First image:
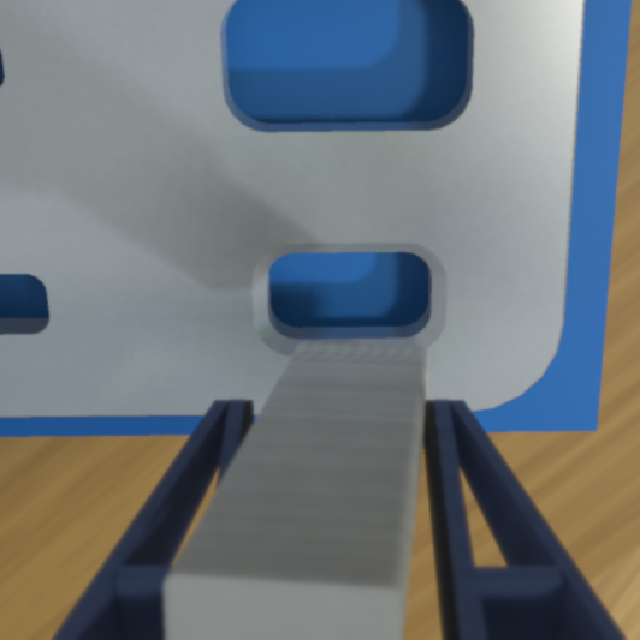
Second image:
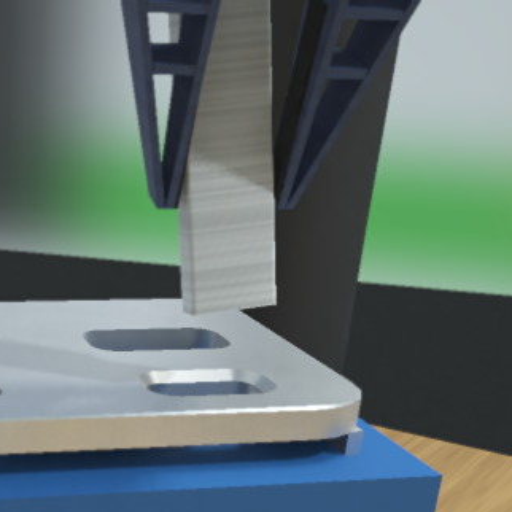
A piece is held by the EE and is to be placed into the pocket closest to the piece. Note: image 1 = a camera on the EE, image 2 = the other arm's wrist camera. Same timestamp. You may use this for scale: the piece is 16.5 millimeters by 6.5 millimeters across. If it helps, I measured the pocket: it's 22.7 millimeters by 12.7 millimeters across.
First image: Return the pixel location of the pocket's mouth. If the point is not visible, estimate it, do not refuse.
(349, 300)
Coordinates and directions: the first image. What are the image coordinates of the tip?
(362, 369)
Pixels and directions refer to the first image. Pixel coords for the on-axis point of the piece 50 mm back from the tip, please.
(299, 567)
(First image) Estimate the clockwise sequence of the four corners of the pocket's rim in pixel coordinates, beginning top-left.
(264, 257), (433, 255), (431, 342), (268, 344)
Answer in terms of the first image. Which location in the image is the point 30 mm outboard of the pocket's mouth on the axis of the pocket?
(352, 394)
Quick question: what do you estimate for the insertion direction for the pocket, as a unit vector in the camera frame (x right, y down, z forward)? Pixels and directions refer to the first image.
[0.00, -0.33, 0.94]
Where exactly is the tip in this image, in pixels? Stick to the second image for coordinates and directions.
(229, 307)
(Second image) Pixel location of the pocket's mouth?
(206, 382)
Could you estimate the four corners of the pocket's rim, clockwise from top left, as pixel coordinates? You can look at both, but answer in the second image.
(141, 374), (248, 371), (273, 389), (161, 393)
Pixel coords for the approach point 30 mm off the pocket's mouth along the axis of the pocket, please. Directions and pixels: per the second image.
(224, 223)
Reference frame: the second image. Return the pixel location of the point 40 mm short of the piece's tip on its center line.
(221, 75)
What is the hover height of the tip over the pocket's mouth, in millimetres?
15 mm
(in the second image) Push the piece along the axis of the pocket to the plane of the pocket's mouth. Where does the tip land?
(219, 387)
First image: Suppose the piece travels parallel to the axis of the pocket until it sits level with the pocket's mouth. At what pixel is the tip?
(359, 324)
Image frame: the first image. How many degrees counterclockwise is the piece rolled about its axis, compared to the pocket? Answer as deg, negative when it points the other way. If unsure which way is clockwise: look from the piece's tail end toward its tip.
-1
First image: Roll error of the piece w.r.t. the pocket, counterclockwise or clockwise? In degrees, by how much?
Clockwise, 1°
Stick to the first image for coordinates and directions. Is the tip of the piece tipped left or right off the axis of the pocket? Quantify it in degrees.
Right, 6°
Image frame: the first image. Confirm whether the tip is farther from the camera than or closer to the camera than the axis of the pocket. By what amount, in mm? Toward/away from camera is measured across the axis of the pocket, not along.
Farther, 4 mm
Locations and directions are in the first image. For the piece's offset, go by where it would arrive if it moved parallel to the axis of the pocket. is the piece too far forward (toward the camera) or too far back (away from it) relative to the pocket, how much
too far back, 4 mm
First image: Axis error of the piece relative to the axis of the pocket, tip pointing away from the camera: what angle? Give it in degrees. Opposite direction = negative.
6
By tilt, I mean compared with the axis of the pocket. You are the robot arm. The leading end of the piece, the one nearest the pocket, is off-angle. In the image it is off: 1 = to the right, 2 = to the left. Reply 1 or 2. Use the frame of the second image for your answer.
1
